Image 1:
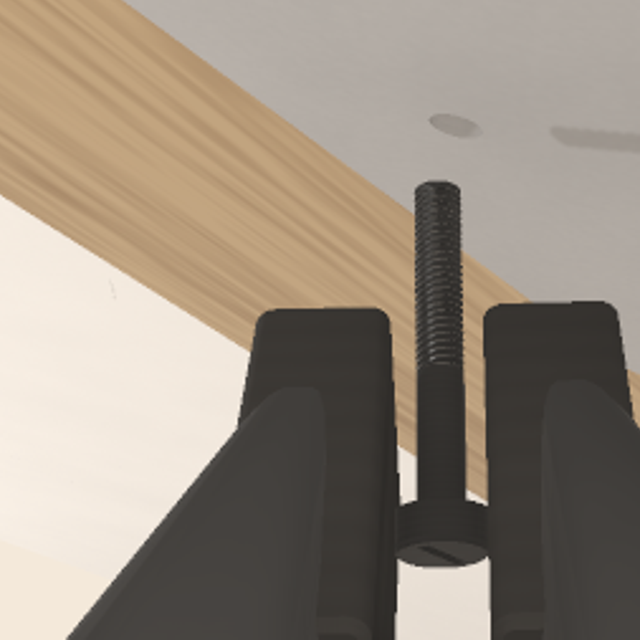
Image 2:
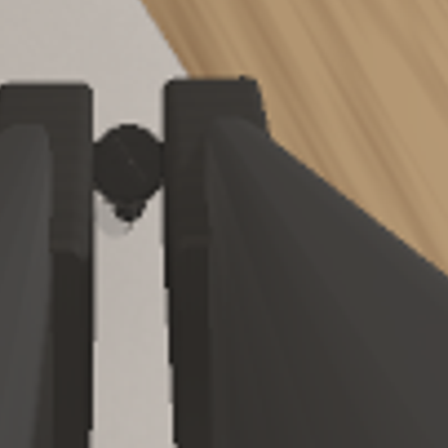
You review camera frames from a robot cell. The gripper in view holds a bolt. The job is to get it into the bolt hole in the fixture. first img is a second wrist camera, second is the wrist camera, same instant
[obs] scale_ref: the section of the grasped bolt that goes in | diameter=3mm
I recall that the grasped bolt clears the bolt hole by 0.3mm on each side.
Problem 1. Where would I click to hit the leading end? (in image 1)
x=437, y=190

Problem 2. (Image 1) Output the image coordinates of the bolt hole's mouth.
x=455, y=126

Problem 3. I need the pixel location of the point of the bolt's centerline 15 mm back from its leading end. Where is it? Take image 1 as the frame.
x=440, y=418

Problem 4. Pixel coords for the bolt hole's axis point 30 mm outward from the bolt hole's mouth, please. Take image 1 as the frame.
x=329, y=597

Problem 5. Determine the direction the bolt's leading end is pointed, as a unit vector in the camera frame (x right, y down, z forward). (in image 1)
[-0.01, -0.84, 0.54]

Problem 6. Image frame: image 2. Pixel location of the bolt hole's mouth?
x=115, y=216

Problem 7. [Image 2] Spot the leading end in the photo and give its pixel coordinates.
x=129, y=204

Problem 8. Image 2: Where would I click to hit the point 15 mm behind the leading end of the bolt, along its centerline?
x=128, y=178

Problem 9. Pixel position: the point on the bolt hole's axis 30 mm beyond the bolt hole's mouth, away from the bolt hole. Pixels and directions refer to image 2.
x=216, y=115

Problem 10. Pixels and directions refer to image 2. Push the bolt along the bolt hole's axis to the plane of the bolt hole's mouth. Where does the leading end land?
x=115, y=217

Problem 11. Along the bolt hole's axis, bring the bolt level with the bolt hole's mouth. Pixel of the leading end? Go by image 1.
x=454, y=125

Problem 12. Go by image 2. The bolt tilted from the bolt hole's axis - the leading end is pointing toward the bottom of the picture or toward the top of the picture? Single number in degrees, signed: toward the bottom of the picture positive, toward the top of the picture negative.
-8

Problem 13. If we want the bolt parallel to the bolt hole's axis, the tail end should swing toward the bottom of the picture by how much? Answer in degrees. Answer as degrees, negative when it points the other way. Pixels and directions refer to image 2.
-8

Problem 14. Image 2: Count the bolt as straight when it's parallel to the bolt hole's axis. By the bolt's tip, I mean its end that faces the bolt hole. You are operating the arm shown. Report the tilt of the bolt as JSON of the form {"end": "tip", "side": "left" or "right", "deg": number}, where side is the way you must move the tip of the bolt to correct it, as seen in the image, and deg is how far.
{"end": "tip", "side": "left", "deg": 15}

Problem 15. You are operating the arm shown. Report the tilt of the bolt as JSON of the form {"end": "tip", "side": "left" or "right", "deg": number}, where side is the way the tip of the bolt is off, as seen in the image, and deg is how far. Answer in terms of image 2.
{"end": "tip", "side": "right", "deg": 15}
